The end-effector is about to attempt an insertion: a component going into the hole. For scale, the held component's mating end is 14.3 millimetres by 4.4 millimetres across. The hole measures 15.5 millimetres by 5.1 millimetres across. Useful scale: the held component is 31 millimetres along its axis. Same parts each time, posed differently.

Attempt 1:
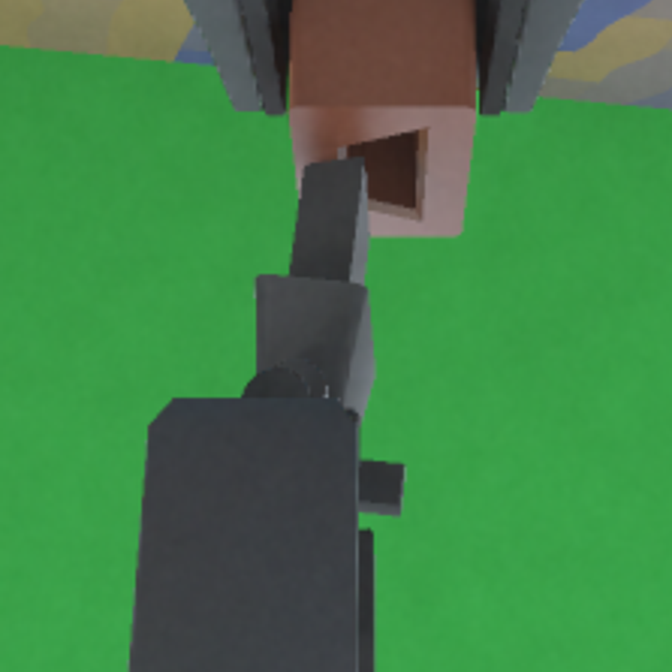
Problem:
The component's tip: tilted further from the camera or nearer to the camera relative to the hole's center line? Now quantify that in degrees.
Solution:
nearer, 1°

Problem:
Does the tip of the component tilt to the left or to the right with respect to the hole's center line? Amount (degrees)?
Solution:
right, 6°

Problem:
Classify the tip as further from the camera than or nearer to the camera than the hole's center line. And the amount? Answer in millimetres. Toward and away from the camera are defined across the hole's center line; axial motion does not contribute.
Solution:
0 mm

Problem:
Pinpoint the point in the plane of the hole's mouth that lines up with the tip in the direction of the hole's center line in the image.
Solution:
(338, 178)

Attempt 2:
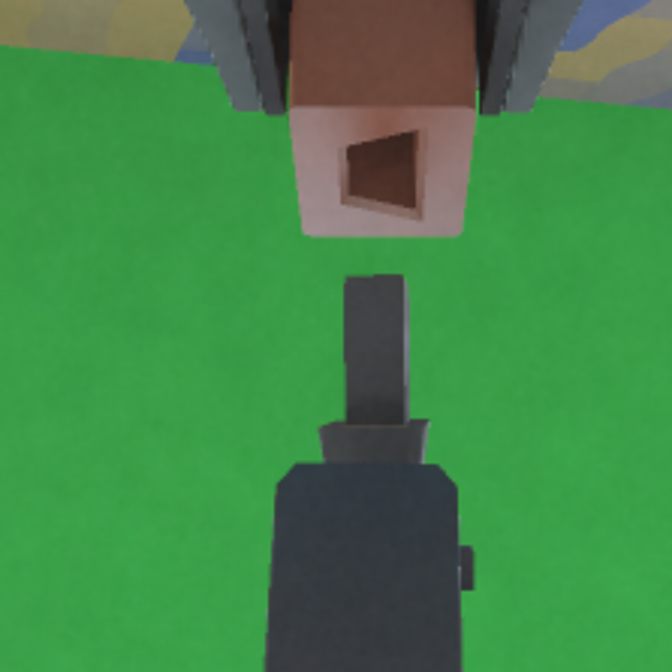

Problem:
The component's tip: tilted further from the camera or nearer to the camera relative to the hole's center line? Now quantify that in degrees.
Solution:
nearer, 16°

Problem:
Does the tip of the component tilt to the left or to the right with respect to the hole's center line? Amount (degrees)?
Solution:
left, 1°

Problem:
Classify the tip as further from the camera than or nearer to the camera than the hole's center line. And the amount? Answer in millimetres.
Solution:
further, 7 mm

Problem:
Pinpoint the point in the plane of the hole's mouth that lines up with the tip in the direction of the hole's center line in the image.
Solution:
(377, 213)

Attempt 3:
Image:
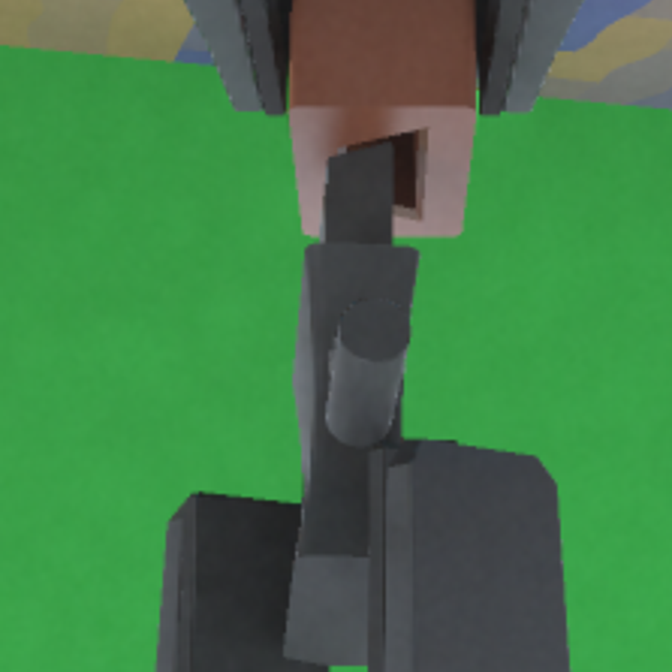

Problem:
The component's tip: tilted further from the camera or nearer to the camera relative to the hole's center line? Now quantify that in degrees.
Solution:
further, 8°

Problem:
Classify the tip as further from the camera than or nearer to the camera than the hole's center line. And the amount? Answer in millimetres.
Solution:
0 mm

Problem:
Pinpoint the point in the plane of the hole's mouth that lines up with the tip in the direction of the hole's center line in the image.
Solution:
(353, 176)

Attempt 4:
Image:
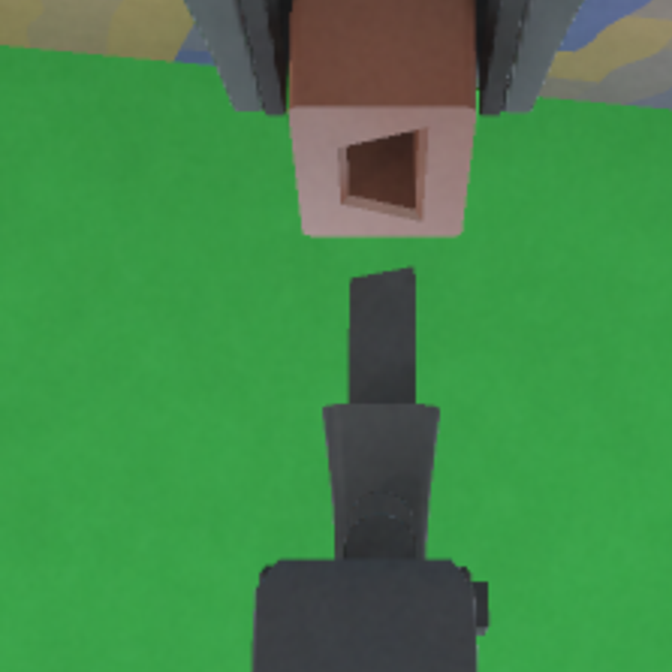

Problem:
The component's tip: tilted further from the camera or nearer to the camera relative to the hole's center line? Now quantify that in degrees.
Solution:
0°

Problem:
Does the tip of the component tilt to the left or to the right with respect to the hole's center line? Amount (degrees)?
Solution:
0°

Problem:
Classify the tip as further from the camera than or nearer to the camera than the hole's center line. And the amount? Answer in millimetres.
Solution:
0 mm

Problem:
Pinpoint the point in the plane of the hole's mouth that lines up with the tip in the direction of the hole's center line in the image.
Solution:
(382, 177)

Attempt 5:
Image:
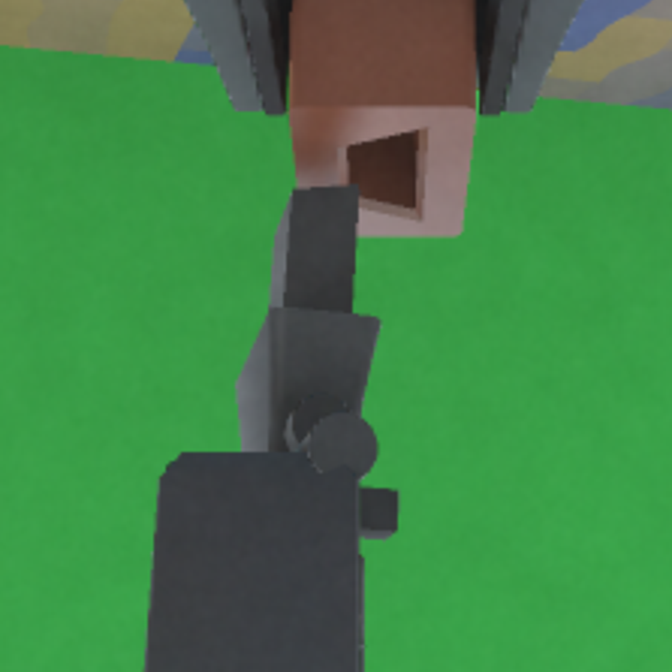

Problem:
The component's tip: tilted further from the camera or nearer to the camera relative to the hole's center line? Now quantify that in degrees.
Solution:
nearer, 2°

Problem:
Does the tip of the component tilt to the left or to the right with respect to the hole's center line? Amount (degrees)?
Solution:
right, 3°

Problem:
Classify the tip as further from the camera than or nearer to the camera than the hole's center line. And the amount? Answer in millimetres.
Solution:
further, 1 mm

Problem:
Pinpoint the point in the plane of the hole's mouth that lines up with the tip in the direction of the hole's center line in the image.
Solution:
(313, 181)

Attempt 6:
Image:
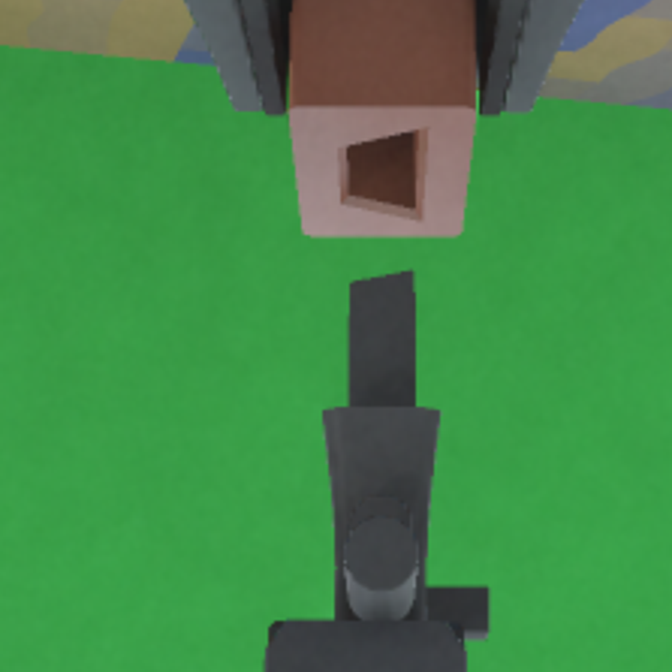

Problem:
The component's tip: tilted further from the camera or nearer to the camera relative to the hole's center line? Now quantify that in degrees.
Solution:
0°

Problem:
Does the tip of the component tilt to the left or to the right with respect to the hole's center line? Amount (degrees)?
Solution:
0°

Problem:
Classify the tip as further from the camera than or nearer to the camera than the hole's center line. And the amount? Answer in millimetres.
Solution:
0 mm

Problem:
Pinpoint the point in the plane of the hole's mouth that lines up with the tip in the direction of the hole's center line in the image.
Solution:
(382, 176)

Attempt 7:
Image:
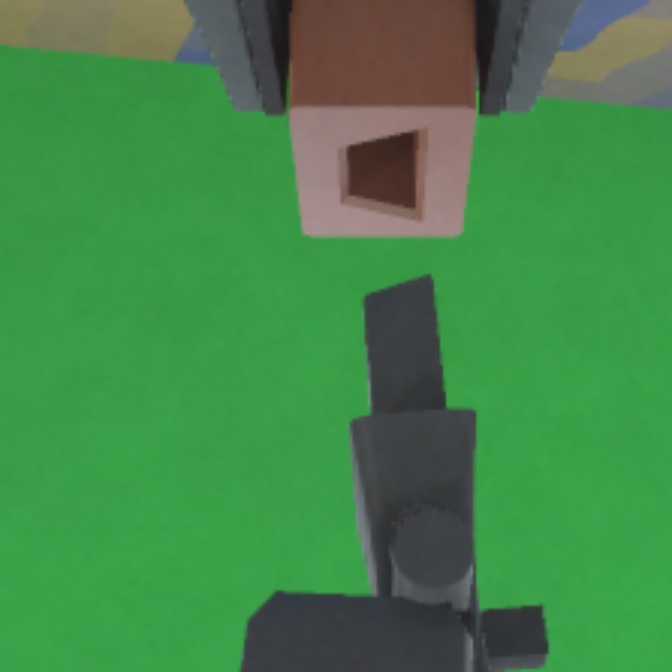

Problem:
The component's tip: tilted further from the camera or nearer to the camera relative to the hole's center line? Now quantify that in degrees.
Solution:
further, 6°

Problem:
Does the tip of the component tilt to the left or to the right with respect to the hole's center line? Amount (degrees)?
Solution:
left, 5°

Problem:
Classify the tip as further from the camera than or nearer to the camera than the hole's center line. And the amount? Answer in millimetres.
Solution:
nearer, 6 mm

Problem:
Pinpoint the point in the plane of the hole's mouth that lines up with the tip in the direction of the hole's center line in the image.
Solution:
(397, 141)

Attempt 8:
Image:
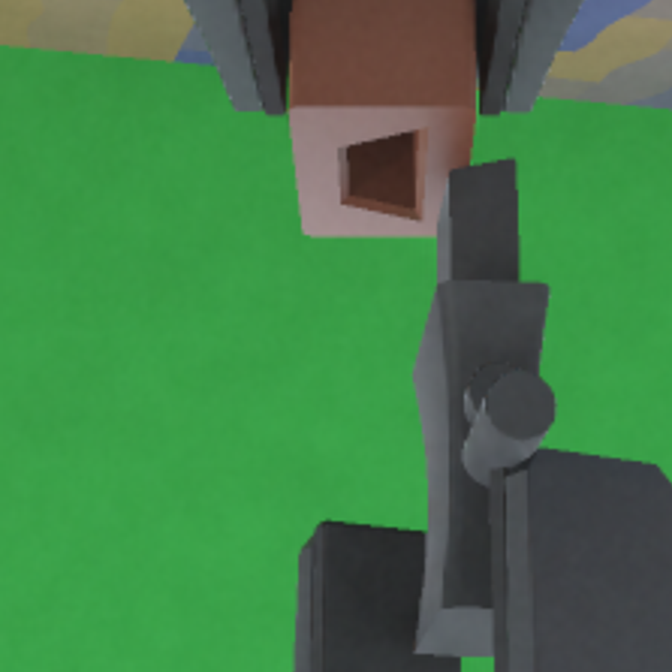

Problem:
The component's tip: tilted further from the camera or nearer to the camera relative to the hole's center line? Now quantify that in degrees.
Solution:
0°

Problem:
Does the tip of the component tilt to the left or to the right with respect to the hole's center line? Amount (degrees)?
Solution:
0°

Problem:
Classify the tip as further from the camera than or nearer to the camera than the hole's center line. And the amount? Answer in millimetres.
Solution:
0 mm

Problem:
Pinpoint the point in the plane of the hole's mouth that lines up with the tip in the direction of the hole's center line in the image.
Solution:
(472, 178)
